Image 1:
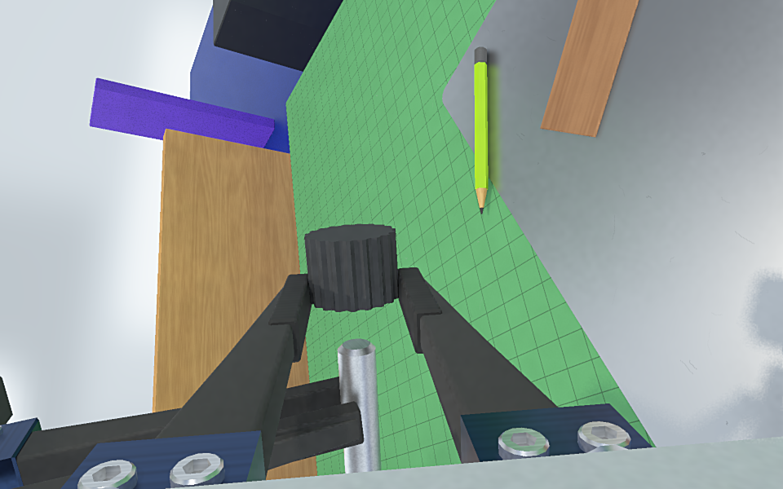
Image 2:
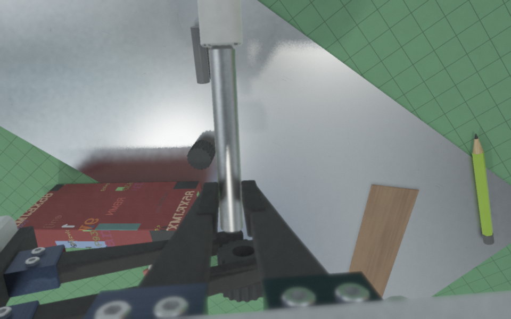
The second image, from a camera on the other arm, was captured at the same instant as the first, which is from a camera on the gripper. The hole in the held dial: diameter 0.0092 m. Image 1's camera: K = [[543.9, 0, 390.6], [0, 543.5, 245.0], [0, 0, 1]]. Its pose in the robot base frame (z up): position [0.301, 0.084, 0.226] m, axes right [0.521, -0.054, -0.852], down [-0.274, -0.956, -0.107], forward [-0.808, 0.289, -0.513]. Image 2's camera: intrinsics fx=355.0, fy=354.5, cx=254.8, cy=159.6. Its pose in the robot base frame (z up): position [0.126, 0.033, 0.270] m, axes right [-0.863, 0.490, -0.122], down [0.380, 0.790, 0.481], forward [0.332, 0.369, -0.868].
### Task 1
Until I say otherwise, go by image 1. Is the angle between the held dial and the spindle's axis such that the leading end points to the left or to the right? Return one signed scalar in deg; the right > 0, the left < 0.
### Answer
+1
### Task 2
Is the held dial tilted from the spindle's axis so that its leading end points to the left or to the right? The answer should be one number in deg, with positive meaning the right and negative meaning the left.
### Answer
+1
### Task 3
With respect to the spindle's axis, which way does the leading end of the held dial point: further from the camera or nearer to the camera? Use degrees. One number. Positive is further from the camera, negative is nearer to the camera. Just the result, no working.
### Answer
0
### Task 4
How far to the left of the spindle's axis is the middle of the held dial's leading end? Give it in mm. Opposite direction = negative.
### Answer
-0.3
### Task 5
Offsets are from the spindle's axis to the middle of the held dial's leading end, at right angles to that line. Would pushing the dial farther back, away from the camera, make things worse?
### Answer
Yes
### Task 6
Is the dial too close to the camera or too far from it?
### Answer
Too far
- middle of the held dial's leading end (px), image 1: (355, 297)
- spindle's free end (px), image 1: (356, 343)
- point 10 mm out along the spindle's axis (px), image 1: (353, 302)
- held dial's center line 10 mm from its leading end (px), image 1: (351, 256)
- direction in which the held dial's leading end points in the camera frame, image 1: [0.06, 0.98, 0.21]
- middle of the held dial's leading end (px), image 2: (243, 250)
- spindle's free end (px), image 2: (232, 229)
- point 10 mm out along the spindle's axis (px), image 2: (233, 253)
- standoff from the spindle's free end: 10.0 mm
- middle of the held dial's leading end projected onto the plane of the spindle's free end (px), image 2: (242, 227)
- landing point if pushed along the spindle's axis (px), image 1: (357, 337)
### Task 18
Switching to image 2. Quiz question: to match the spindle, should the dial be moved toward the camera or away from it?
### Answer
Toward it
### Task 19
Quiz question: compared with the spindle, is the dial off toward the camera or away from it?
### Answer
Away from it
